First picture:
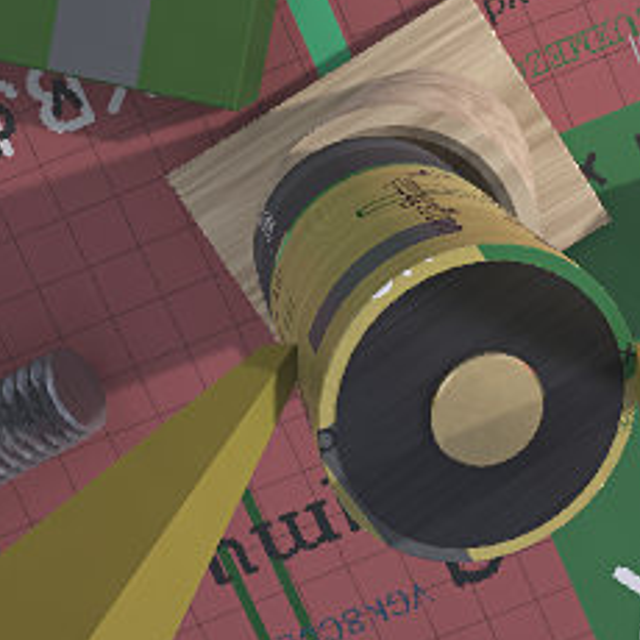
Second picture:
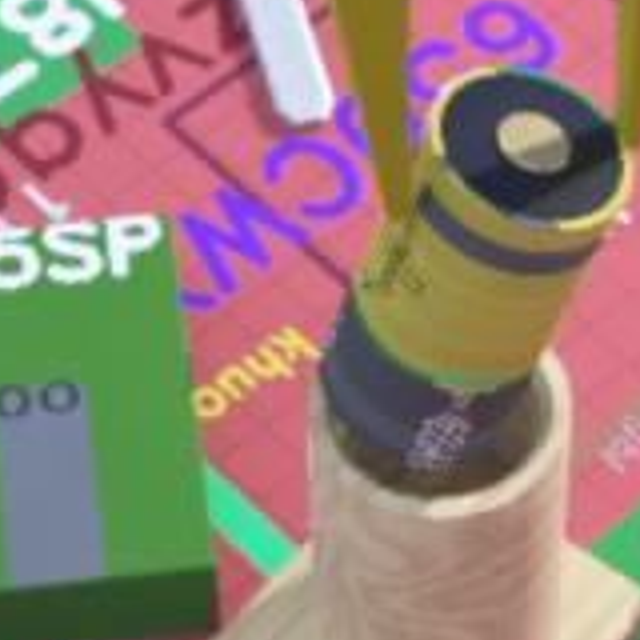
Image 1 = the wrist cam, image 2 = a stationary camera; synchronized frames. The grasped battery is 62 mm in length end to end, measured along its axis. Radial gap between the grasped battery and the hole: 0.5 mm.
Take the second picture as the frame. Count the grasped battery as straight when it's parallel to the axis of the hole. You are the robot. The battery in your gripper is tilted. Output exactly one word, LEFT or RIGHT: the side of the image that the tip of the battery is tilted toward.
LEFT
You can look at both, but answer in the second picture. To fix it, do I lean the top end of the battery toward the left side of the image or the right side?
Left side
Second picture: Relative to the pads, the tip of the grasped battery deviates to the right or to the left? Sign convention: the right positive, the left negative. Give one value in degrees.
-19
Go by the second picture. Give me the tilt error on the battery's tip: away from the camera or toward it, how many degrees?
Toward the camera, 4°
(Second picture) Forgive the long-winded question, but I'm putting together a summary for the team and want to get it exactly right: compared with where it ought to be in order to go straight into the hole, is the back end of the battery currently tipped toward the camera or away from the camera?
Away
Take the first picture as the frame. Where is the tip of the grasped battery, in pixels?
(367, 245)
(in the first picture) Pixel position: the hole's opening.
(397, 248)
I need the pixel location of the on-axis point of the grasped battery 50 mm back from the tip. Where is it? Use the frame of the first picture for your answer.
(456, 366)
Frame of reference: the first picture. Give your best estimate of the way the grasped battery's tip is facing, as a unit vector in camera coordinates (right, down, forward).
[-0.32, -0.15, 0.93]
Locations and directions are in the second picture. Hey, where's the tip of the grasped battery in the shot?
(413, 388)
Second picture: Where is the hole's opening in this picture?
(439, 406)
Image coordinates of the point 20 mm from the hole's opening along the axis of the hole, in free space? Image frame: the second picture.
(440, 335)
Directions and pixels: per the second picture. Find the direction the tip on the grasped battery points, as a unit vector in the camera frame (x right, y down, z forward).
[-0.30, 0.56, 0.77]
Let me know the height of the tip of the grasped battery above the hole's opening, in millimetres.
4.9 mm
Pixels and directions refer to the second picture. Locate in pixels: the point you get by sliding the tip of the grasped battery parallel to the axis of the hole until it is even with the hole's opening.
(413, 405)
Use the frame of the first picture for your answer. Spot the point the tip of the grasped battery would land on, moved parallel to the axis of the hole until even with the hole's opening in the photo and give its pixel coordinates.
(371, 237)
